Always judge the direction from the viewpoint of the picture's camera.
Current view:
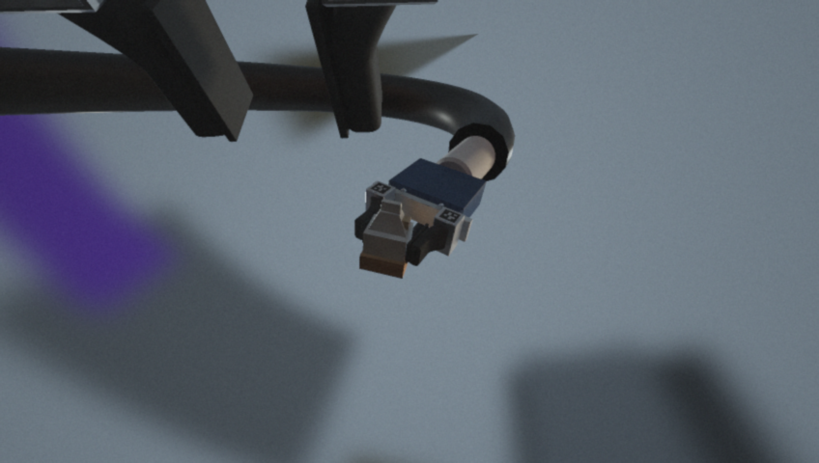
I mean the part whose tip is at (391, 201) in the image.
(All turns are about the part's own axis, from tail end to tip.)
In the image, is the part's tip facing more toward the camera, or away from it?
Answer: Toward
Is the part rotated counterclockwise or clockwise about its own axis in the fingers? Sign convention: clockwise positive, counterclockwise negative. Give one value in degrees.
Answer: -17.3
